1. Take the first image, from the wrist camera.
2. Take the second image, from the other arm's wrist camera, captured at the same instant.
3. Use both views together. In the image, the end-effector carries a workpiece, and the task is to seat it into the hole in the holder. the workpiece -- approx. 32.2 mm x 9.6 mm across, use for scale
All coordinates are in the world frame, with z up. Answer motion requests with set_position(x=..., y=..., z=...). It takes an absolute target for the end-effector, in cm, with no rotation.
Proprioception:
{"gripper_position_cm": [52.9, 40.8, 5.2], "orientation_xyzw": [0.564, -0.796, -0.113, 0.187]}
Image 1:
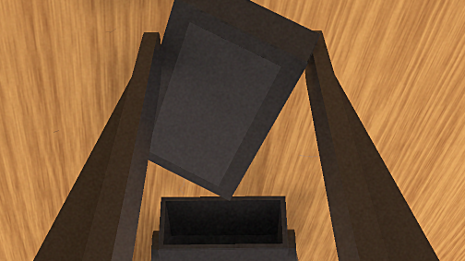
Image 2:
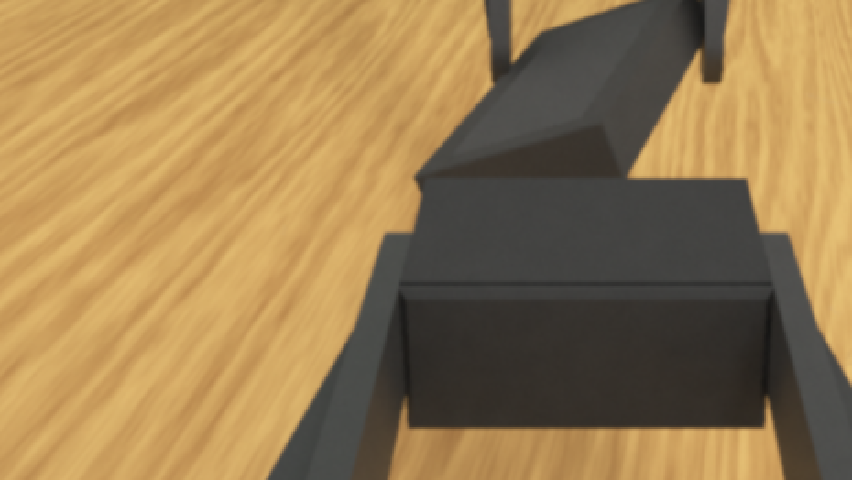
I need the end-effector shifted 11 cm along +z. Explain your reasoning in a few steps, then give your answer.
Now at [52.9, 40.8, 5.2]
Move by [0.0, 0.0, 11.0]
x: 52.9 + 0.0 = 52.9
y: 40.8 + 0.0 = 40.8
z: 5.2 + 11.0 = 16.2
So: set_position(x=52.9, y=40.8, z=16.2)

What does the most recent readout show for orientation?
[0.564, -0.796, -0.113, 0.187]
